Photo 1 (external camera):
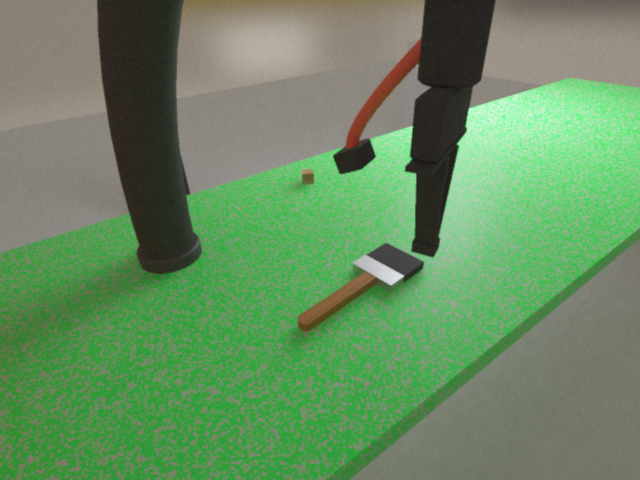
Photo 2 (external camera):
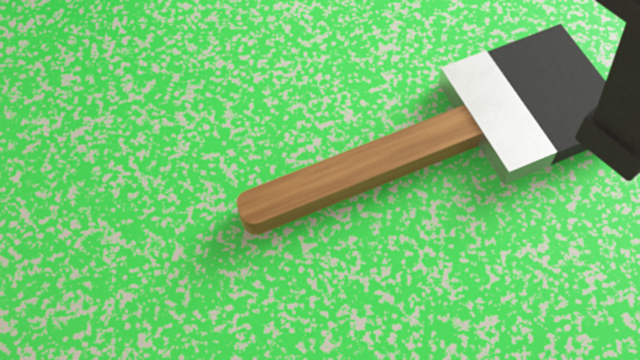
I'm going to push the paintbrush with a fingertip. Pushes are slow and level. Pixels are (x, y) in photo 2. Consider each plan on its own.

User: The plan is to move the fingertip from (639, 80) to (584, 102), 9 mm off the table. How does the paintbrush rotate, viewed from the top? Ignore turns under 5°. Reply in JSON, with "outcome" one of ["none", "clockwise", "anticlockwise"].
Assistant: {"outcome": "none"}

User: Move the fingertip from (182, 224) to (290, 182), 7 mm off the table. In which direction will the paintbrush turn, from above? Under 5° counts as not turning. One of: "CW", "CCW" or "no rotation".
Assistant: no rotation

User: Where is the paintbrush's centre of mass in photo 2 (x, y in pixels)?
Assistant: (474, 123)
